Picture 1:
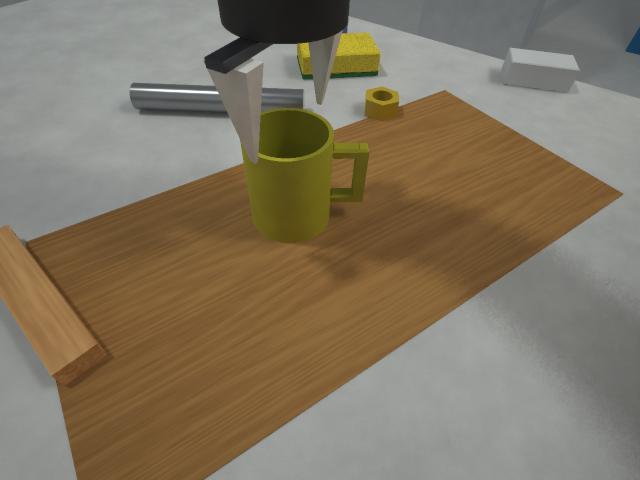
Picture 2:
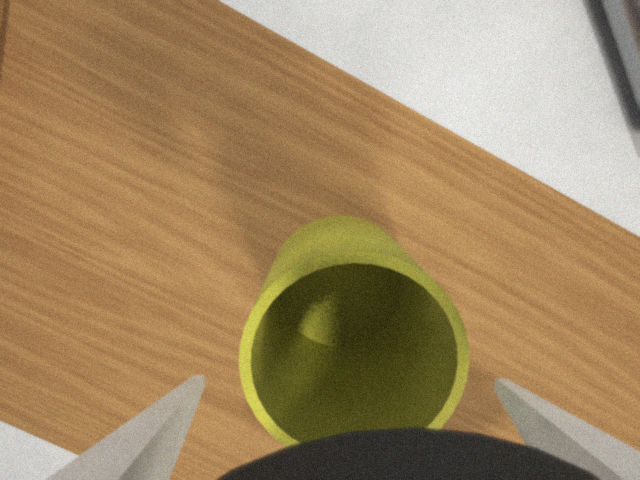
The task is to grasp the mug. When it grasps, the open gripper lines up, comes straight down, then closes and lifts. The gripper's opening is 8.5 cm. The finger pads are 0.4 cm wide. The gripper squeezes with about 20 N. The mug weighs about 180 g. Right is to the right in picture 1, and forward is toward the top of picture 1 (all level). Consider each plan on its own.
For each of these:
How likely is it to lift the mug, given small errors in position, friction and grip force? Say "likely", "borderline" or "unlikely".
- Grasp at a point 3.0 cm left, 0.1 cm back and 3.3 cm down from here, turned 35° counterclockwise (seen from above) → unlikely
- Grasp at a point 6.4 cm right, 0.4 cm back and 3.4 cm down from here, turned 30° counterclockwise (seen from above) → borderline
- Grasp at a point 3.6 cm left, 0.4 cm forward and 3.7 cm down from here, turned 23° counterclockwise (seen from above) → unlikely
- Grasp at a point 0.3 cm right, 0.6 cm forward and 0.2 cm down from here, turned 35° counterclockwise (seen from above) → unlikely
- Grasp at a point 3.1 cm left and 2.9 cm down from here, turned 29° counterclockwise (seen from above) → unlikely
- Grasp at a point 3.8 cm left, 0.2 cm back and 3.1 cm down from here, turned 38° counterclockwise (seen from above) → unlikely
